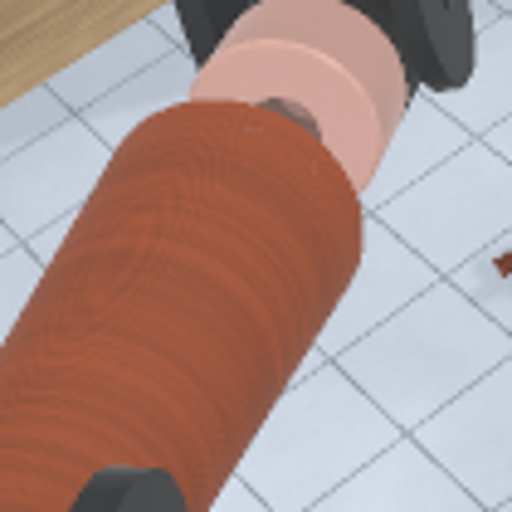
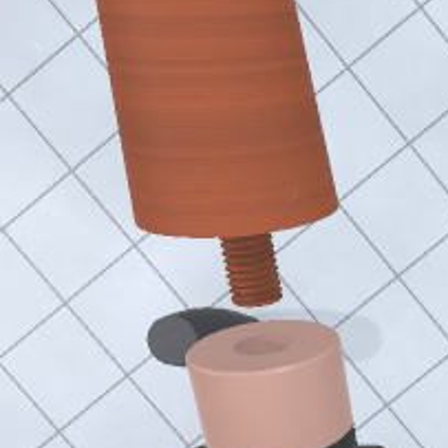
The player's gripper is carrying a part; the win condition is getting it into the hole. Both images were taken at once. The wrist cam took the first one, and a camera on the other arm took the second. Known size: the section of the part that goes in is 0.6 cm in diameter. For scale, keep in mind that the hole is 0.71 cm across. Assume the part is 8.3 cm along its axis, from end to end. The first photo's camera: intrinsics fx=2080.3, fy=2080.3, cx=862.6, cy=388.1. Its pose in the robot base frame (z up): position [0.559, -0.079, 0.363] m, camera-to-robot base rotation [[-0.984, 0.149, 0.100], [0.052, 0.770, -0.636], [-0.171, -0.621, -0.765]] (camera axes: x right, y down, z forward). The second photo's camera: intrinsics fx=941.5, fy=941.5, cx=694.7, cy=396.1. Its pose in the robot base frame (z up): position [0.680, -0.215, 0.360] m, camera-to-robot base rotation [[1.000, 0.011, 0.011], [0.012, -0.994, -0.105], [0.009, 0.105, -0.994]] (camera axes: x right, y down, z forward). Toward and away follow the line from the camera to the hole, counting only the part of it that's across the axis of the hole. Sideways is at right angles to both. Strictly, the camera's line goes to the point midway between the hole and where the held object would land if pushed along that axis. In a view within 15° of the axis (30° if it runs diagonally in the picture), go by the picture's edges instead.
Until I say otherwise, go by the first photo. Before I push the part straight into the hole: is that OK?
Yes. It's lined up and straight, so push it straight in.
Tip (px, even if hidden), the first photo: (267, 164)
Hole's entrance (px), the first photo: (282, 133)
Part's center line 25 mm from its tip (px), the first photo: (187, 297)
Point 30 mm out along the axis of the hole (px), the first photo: (189, 287)
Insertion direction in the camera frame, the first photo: [0.01, -0.52, 0.86]
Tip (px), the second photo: (258, 299)
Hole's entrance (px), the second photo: (264, 344)
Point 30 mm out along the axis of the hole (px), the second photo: (215, 97)
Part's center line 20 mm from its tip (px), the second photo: (225, 134)
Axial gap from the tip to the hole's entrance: 0.0058 m
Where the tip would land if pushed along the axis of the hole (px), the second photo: (266, 342)
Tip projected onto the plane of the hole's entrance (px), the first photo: (283, 138)
